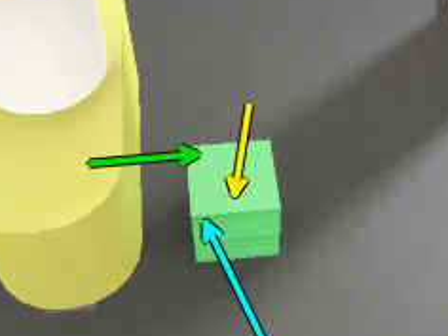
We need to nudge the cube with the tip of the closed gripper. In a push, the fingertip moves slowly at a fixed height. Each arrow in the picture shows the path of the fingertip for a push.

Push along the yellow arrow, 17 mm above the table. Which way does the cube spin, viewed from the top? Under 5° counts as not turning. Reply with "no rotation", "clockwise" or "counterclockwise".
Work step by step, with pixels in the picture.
The push goes from [249, 105] to [234, 194].
In the picture, it goes mostly down.
The center of mass is at [233, 201].
The push's line passes through the center of mass.
Pushing down, through the center of mass, slides it with almost no turn.
Answer: no rotation
